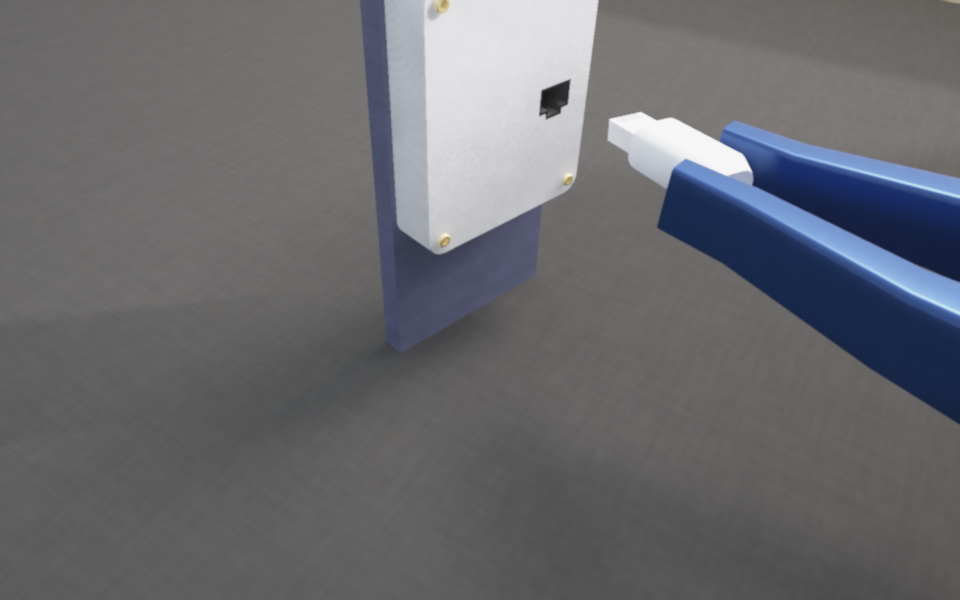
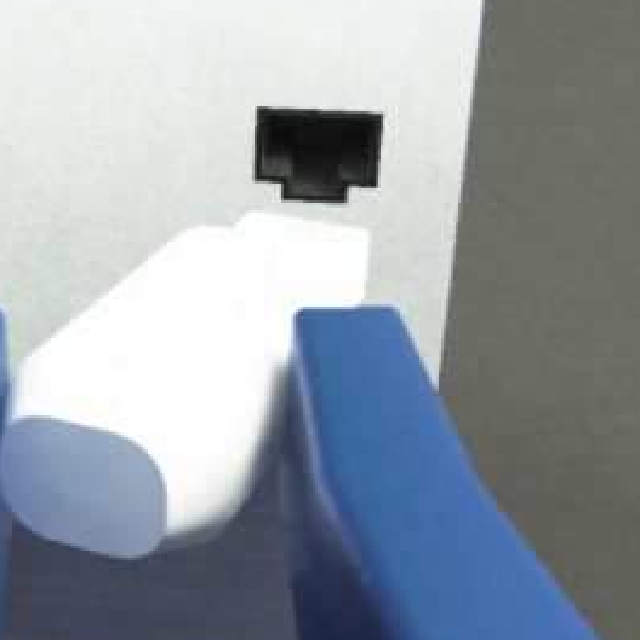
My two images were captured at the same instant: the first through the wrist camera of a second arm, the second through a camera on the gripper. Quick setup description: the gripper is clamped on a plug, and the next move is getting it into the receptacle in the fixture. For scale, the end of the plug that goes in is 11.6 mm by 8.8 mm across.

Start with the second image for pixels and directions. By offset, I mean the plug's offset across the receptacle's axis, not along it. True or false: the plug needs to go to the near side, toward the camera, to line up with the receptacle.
False
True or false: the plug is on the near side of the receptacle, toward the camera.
True
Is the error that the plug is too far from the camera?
No
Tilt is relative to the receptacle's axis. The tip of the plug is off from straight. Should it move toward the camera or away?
toward
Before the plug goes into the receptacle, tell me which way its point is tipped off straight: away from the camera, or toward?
Away
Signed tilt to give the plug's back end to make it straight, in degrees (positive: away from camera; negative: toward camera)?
+4.8°
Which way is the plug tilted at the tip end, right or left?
Right
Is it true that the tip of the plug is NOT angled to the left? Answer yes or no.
yes
